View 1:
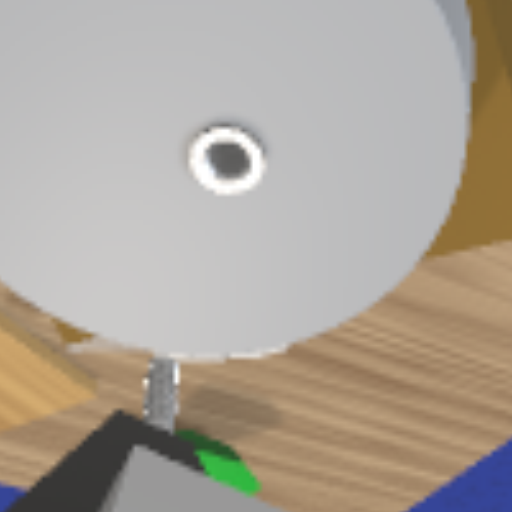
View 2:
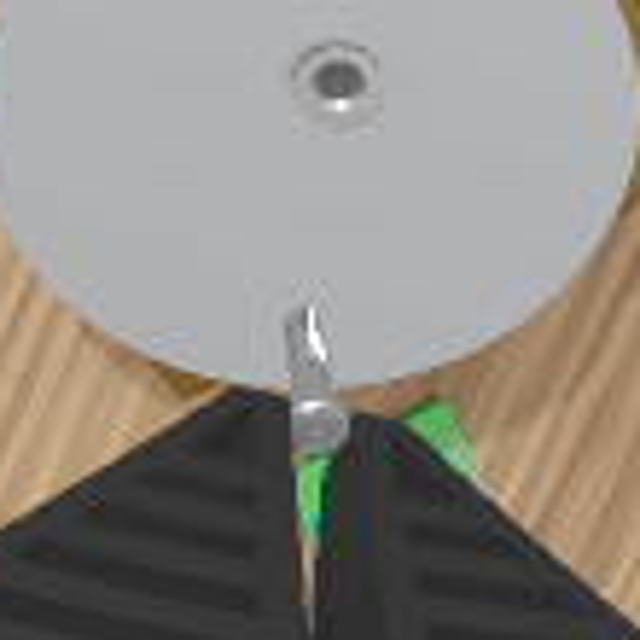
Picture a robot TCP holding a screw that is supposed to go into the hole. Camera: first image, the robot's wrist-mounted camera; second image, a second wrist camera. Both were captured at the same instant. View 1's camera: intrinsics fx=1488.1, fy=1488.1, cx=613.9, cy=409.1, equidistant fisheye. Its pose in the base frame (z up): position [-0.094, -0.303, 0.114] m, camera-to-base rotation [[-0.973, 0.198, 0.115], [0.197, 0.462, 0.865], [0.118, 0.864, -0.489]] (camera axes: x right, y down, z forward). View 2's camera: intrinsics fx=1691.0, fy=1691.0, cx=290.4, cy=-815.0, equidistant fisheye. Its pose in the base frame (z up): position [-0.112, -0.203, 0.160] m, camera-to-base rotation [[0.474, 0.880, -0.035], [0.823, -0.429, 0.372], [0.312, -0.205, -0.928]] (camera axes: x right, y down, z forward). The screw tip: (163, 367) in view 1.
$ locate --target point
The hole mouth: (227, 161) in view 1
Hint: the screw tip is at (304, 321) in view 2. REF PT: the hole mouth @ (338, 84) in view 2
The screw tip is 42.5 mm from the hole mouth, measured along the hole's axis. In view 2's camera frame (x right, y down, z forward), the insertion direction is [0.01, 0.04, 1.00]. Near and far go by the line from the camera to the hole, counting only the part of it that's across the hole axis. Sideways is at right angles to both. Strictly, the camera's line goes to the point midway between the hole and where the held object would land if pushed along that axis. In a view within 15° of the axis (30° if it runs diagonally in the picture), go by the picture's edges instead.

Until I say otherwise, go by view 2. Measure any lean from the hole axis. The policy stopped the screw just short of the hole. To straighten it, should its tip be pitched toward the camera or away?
Its tip should be pitched toward the camera.
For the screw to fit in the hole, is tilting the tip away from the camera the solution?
No
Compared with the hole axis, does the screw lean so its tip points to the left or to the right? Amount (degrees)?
Left, 3°
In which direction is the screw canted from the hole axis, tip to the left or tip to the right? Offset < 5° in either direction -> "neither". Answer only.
neither
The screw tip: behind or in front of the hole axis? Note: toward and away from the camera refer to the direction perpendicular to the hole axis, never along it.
In front
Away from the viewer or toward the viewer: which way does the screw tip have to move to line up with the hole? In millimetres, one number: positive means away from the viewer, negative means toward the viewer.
+1.1
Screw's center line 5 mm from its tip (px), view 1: (159, 404)
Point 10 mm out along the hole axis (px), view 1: (211, 207)
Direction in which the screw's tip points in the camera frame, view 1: [-0.15, -0.69, 0.71]
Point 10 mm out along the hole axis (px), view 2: (340, 133)
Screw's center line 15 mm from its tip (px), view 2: (315, 419)
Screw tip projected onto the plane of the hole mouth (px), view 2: (303, 76)
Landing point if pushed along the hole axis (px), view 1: (238, 137)
